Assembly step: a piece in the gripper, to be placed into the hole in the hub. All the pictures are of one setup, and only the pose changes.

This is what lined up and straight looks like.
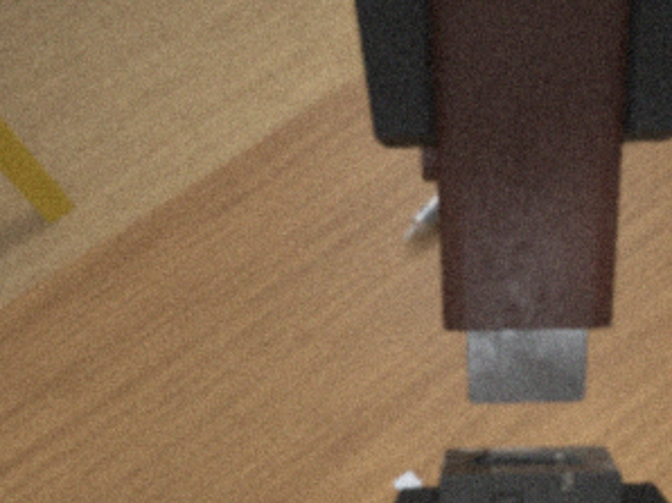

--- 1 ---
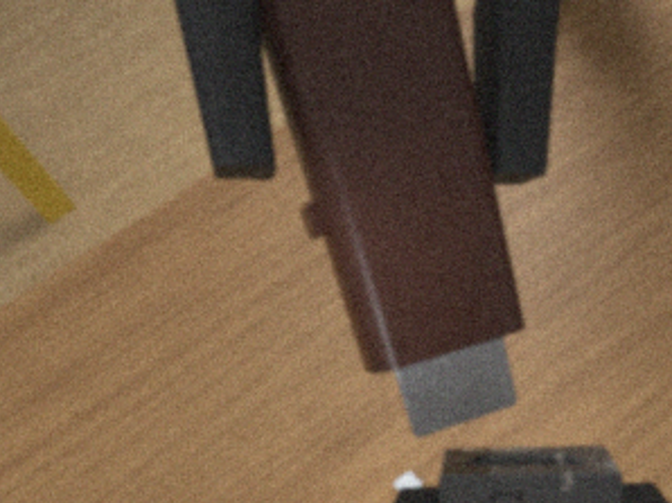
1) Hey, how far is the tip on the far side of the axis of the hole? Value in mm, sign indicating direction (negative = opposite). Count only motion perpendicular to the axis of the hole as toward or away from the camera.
0.7
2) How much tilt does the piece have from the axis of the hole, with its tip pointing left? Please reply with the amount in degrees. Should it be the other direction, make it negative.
-13
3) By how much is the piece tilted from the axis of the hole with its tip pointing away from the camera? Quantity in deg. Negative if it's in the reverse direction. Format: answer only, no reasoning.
-1
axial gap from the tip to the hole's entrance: 7.3 mm

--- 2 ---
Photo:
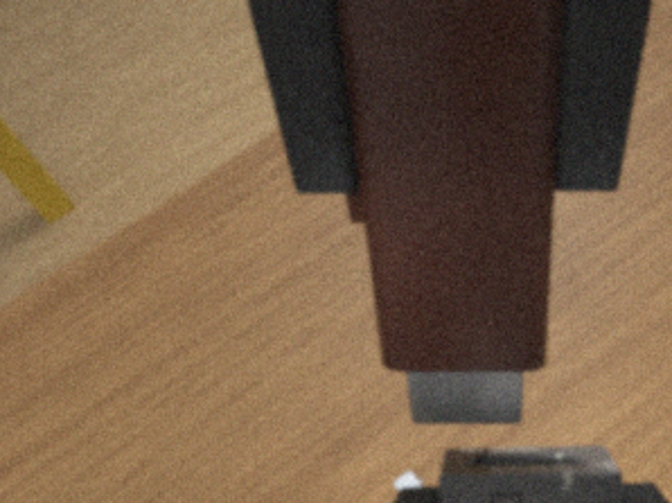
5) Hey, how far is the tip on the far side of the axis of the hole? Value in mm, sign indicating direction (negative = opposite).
4.0
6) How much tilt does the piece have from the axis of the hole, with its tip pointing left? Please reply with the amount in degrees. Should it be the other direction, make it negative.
0
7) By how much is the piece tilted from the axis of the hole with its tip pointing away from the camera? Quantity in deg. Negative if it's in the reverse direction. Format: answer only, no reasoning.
17
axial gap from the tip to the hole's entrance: 6.9 mm

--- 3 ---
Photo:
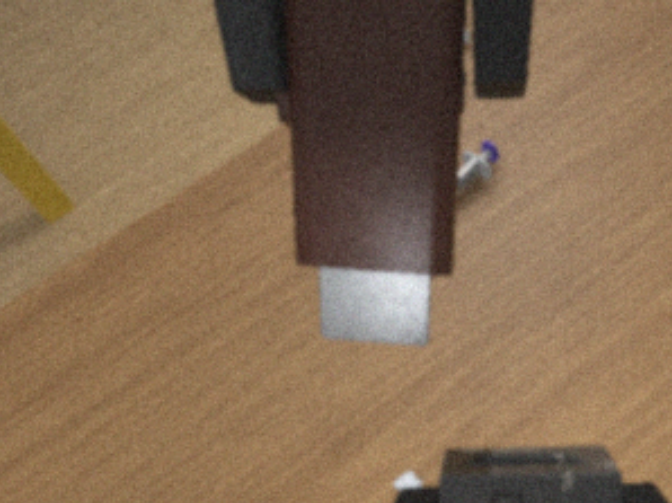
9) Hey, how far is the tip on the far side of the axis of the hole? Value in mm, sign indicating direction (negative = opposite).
15.7
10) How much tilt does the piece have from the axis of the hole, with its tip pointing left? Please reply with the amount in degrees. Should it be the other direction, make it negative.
5
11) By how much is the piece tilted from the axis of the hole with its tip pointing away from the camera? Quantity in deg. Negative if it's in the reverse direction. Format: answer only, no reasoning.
1
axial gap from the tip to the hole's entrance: 19.5 mm

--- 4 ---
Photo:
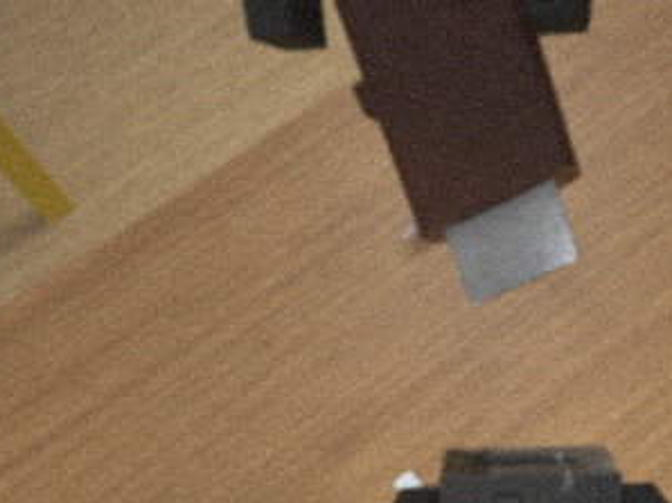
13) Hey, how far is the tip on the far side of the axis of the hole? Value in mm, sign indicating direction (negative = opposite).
6.2
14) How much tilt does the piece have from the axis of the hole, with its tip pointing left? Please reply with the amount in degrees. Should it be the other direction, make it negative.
-20
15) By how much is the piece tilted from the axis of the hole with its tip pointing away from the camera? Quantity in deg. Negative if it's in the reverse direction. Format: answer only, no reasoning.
-9
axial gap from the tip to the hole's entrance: 29.4 mm

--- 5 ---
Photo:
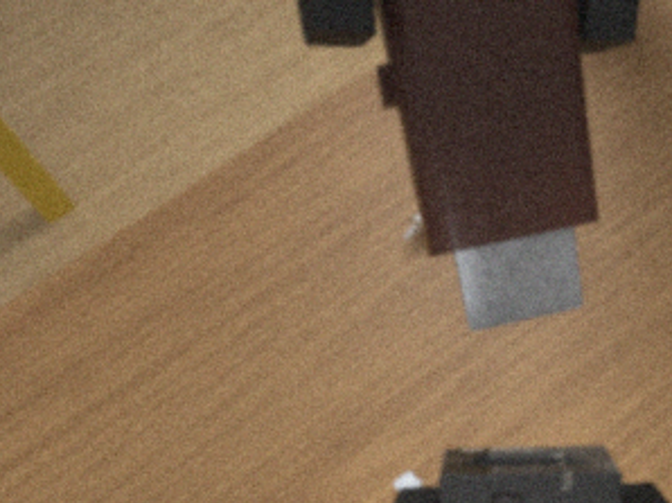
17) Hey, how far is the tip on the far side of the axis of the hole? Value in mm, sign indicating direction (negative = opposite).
3.4
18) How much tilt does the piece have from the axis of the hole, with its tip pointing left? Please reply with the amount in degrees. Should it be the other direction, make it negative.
-10
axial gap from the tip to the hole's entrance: 23.9 mm

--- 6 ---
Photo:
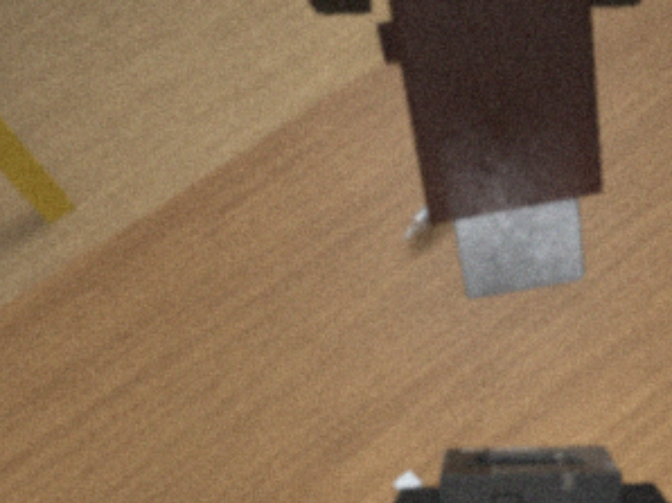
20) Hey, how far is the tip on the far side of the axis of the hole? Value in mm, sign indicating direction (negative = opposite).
4.6
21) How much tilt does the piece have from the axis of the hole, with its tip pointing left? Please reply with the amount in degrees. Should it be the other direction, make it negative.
-8
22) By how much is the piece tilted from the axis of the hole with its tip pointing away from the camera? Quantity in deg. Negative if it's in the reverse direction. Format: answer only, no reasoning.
7
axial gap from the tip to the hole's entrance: 28.8 mm

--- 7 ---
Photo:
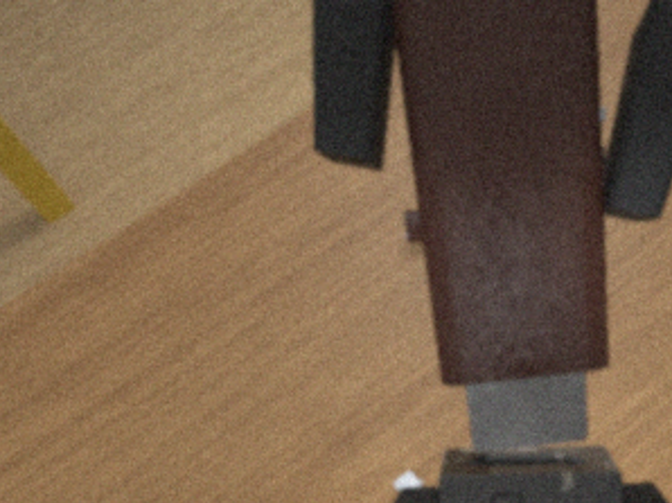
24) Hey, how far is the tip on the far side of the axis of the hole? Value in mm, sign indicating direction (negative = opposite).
-2.7
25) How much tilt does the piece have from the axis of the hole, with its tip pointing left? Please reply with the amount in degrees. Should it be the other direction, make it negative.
-5
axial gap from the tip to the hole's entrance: 3.8 mm
